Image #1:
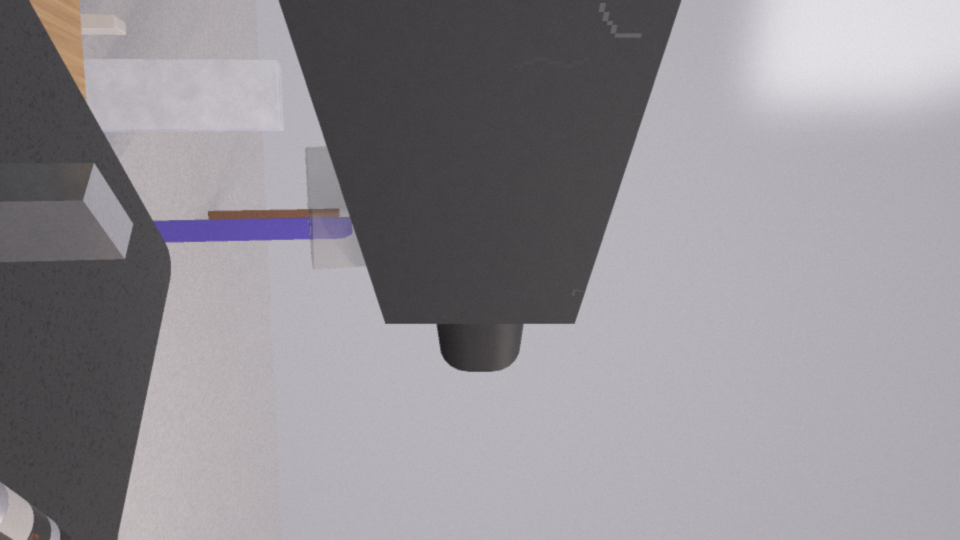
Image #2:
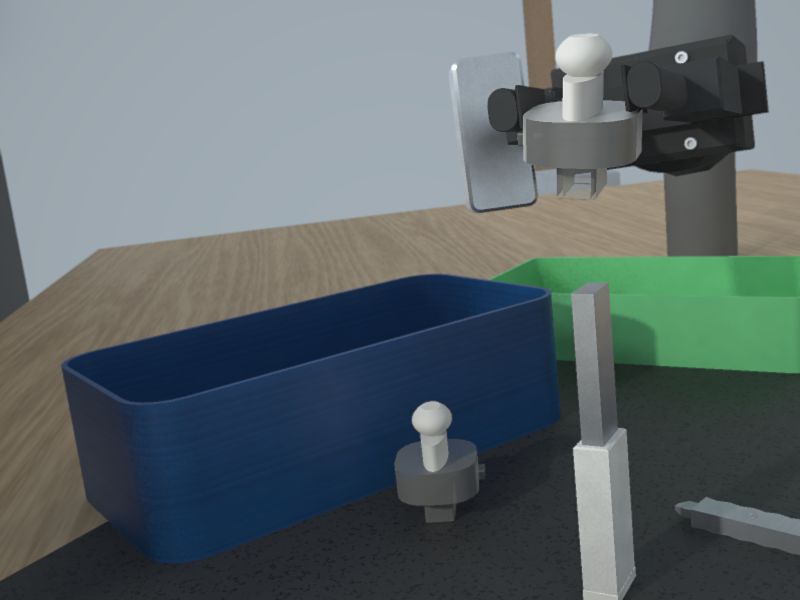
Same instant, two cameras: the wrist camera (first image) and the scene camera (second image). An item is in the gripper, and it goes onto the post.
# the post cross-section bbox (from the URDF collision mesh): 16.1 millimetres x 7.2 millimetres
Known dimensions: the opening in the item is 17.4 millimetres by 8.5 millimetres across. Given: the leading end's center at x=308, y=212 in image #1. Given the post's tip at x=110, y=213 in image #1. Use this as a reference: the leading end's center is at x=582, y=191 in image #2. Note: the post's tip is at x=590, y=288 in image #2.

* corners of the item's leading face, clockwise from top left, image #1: x=304, y=144, x=310, y=212, x=312, y=271, x=307, y=211
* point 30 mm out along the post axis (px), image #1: x=301, y=209
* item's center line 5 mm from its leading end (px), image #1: x=339, y=210
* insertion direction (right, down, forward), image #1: [-0.99, 0.03, -0.11]
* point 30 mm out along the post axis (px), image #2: x=584, y=195
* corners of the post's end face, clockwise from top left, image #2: x=571, y=293, x=587, y=282, x=608, y=282, x=593, y=293
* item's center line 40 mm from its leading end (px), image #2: x=583, y=60
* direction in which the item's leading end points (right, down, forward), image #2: [0.06, 0.93, 0.36]
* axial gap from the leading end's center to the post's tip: 31.3 mm
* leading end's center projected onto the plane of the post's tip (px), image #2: x=588, y=288
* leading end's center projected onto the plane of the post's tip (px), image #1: x=109, y=215
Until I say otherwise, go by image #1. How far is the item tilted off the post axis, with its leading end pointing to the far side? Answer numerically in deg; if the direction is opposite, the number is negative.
-9
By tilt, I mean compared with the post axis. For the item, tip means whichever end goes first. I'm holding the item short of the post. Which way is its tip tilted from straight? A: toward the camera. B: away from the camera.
A
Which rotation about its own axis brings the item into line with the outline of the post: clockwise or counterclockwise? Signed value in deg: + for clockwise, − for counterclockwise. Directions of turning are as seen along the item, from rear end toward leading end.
+7
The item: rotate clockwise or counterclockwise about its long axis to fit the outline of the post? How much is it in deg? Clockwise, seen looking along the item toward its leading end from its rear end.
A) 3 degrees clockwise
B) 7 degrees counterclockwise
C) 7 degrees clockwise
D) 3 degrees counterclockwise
C
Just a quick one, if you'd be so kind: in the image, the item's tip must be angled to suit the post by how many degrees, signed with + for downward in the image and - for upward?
-2°
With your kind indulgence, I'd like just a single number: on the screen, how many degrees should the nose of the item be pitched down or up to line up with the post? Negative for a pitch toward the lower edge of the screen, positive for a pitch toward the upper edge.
+2°
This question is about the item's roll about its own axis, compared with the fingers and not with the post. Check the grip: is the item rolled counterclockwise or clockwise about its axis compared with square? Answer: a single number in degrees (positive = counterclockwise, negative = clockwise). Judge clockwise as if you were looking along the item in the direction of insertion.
+2
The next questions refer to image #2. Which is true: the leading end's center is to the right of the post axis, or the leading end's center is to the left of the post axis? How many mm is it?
left, 0.5 mm
